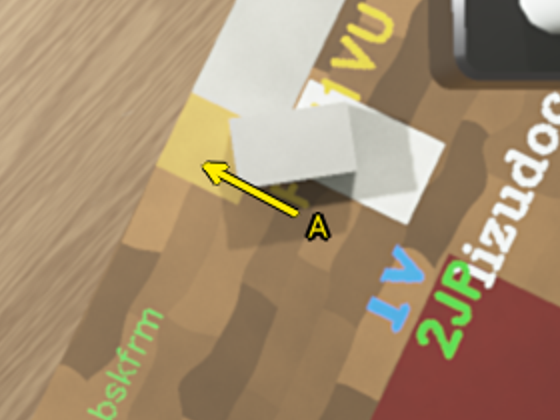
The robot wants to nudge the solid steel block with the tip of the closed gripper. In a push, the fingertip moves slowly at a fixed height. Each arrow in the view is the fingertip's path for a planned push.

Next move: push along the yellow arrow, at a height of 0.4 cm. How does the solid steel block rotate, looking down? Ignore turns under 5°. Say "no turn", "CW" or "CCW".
CW
